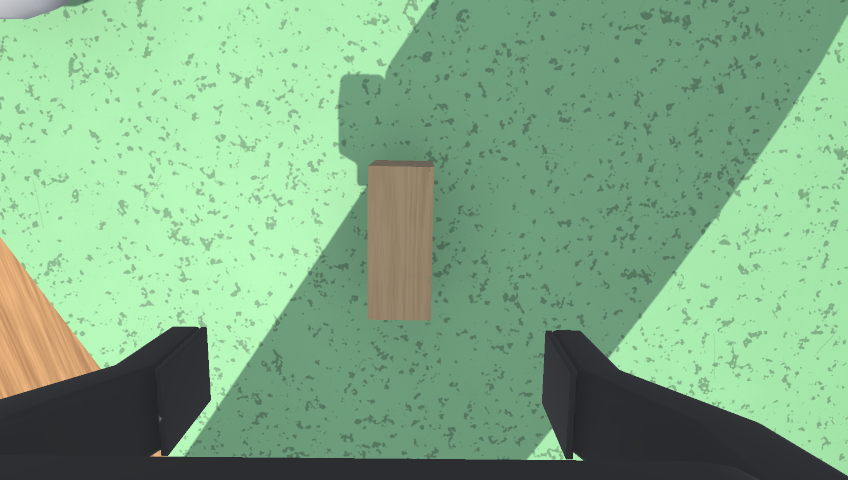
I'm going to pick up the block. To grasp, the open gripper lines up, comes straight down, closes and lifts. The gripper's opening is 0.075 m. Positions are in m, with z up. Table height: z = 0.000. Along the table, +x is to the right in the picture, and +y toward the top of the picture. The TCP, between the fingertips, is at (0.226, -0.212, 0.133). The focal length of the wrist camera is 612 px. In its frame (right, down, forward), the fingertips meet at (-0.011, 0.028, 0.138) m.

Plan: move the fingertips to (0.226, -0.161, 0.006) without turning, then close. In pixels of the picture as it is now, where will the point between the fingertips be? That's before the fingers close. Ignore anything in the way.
(398, 130)

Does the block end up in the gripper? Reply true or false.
false

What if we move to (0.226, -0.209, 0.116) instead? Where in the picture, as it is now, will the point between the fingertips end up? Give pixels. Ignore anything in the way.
(381, 327)

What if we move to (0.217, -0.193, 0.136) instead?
(334, 289)
